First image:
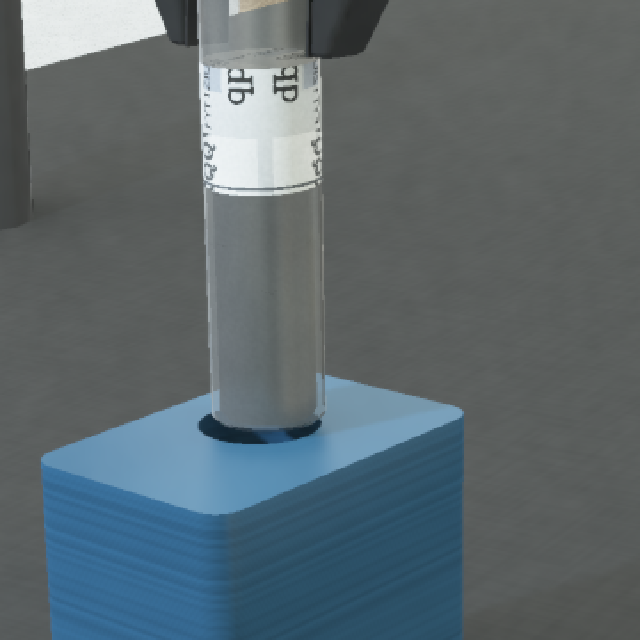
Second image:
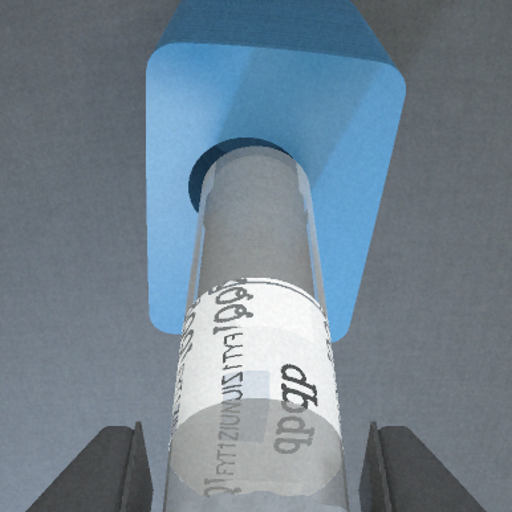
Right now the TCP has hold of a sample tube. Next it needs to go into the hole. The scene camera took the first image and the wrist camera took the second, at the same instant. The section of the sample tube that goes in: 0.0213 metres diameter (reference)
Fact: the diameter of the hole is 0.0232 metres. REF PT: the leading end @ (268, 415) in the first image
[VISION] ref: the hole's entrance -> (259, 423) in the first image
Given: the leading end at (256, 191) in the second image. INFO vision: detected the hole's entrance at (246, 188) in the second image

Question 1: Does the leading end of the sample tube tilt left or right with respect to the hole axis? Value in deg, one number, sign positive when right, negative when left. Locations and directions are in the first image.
0

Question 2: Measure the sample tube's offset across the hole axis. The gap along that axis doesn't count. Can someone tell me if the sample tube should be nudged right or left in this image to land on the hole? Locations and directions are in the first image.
It should be nudged left.

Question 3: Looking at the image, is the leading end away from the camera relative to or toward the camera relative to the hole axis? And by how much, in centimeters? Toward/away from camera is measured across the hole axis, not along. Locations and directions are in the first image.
toward, 0.10 cm

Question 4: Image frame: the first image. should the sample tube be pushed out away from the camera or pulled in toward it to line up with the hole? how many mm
pushed out away from the camera, 1.0 mm
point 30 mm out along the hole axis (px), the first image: (255, 268)
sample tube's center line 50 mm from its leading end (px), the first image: (261, 152)
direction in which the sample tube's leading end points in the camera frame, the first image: [0.05, 0.95, 0.32]
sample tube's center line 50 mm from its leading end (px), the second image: (256, 362)
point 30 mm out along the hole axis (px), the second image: (243, 273)
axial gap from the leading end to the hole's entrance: 0.19 cm
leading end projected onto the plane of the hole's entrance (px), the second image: (256, 187)
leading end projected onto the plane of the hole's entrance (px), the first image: (269, 425)
